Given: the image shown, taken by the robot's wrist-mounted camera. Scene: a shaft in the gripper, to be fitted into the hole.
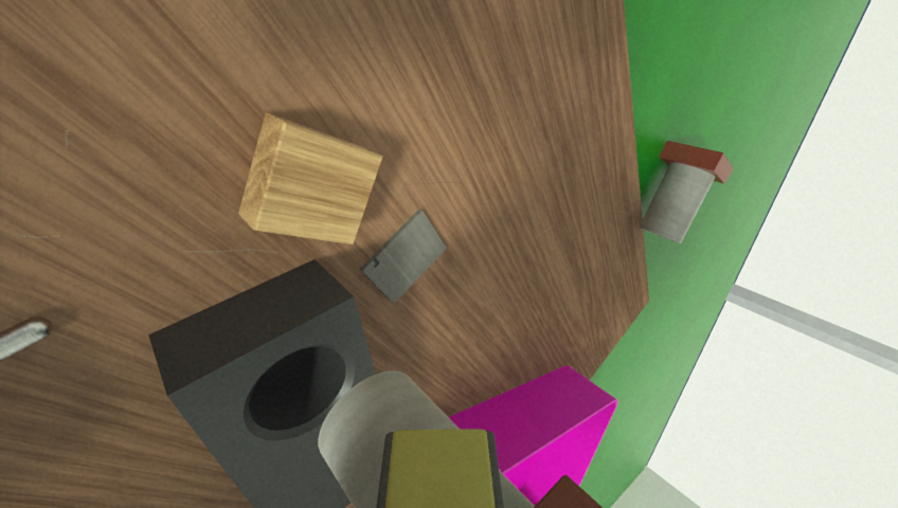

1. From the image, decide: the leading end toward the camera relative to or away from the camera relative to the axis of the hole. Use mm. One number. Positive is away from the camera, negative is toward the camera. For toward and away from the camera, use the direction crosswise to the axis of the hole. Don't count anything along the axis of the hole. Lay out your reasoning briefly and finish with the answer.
Leading end at [369, 417], hole at [303, 393]
Gap along the axis ≈ 22.7 mm
Pushed straight in, it lands at [331, 367]
Its miss has a component of 3.9 px toward the camera
Scale that way ≈ 2.28 px/mm
Offset = 3.9 / 2.28 = 1.7 mm
Answer: -1.7

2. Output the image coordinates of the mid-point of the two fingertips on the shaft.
[440, 496]

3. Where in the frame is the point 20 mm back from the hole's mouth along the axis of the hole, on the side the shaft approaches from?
[335, 440]

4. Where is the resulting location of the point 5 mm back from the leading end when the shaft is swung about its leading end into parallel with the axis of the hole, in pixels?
[379, 429]

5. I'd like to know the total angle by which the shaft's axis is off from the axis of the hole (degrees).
0°
